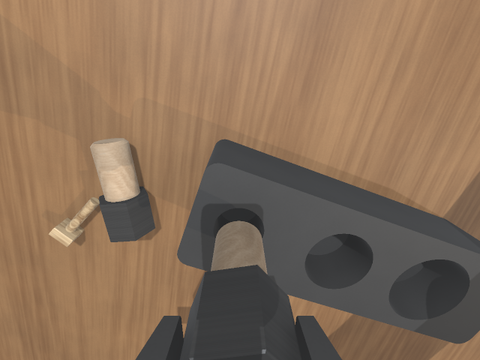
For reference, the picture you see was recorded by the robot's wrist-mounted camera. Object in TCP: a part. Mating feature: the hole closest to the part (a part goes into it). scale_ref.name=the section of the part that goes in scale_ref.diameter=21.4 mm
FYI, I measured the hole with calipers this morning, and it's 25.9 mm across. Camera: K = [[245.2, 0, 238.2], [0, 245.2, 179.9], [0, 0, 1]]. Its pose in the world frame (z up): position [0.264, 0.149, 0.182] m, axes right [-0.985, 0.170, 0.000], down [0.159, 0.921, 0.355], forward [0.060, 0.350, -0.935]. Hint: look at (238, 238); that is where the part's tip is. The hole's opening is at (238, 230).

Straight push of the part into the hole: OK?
Yes. It's lined up and straight, so push it straight in.
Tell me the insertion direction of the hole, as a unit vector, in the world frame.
[0.00, 0.00, -1.00]
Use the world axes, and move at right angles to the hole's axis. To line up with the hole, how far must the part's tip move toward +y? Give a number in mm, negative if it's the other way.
1
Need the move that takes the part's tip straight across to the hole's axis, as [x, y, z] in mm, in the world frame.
[0.3, 1.5, 0.0]
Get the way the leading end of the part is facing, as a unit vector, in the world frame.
[0.00, 0.00, -1.00]
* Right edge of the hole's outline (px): (264, 230)
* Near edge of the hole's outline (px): (238, 208)
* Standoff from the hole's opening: 9 mm
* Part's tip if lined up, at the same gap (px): (238, 241)
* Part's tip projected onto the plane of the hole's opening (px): (238, 228)
